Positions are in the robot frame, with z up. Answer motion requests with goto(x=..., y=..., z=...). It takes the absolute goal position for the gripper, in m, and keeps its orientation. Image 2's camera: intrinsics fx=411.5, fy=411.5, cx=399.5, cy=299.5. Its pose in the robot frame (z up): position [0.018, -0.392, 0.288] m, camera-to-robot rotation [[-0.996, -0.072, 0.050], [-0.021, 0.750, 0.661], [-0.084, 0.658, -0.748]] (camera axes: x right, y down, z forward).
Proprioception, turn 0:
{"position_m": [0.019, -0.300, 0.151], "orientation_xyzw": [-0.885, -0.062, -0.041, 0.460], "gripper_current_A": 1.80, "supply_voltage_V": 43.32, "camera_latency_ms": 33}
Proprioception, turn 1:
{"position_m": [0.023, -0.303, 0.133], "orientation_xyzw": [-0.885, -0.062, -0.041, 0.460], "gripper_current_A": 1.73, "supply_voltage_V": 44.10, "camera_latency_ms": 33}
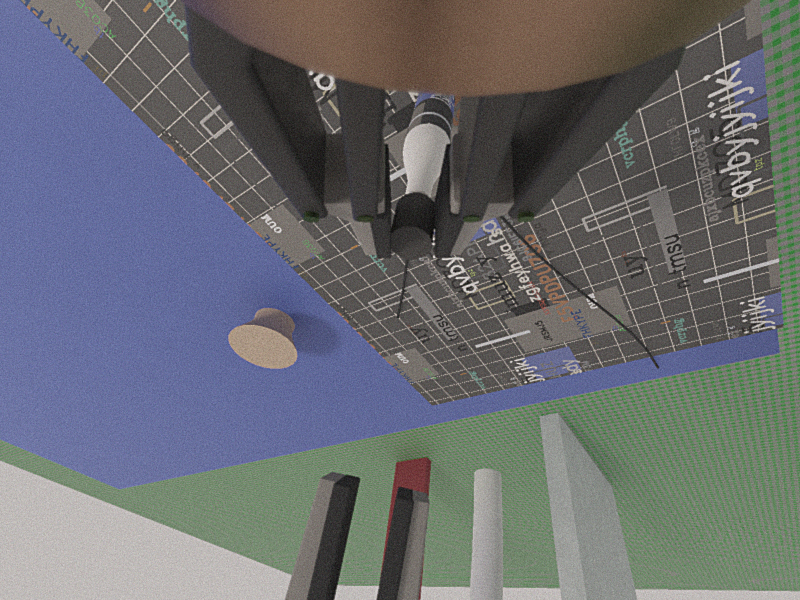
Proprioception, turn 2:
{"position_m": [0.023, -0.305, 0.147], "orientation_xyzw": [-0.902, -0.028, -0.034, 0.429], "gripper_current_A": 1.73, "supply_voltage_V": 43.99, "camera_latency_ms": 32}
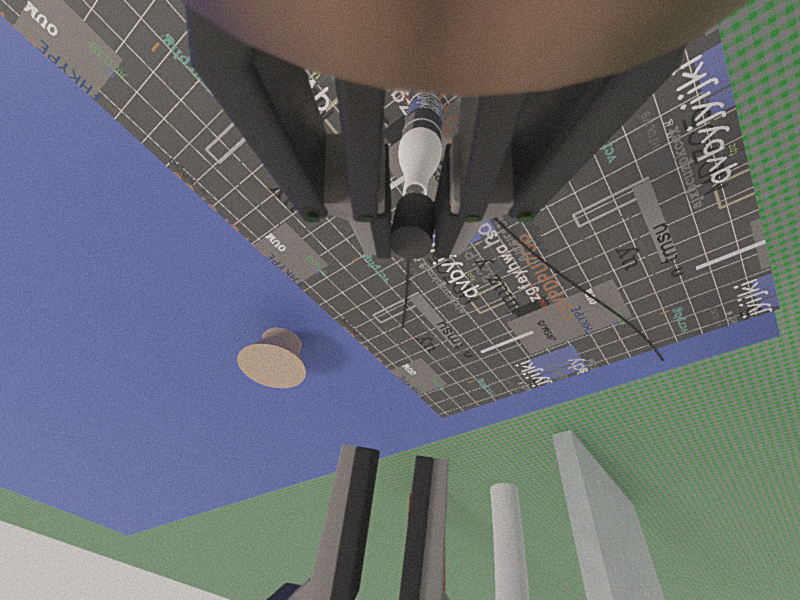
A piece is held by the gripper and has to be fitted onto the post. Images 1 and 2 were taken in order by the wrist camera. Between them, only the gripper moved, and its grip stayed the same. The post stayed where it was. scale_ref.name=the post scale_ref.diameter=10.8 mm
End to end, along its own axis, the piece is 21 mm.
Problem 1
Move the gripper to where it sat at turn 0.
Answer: goto(x=0.019, y=-0.300, z=0.151)
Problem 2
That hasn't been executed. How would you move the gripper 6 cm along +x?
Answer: goto(x=0.083, y=-0.305, z=0.147)
